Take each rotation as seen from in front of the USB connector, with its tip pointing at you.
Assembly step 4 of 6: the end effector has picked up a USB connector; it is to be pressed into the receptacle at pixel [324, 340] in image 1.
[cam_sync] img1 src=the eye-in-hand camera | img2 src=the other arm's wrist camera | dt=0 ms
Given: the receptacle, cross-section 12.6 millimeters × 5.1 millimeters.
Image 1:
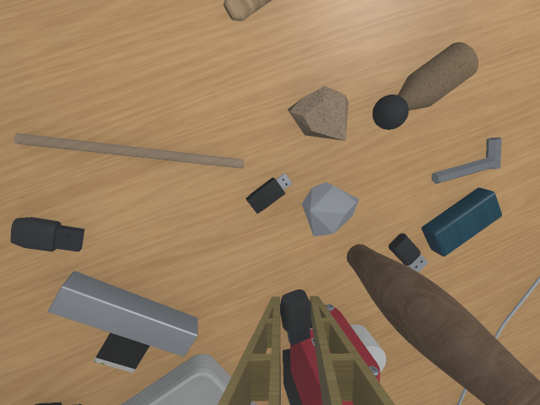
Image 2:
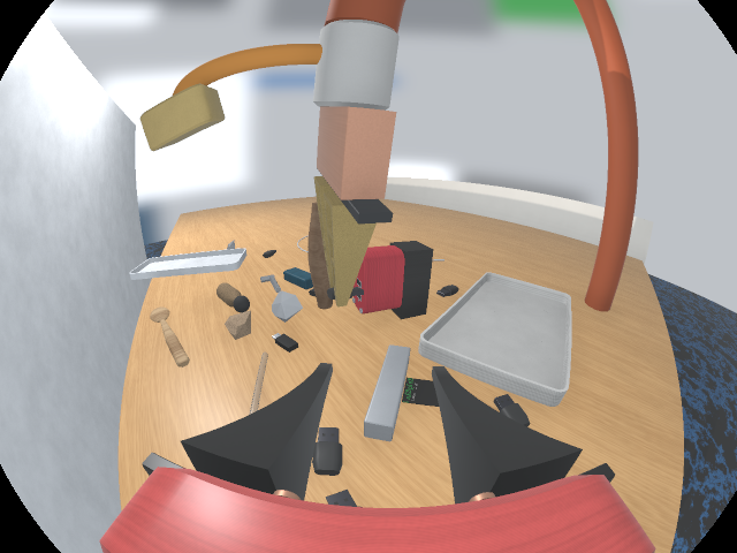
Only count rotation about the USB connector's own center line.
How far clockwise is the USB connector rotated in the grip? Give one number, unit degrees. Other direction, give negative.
23
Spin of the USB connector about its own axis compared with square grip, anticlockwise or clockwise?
Clockwise
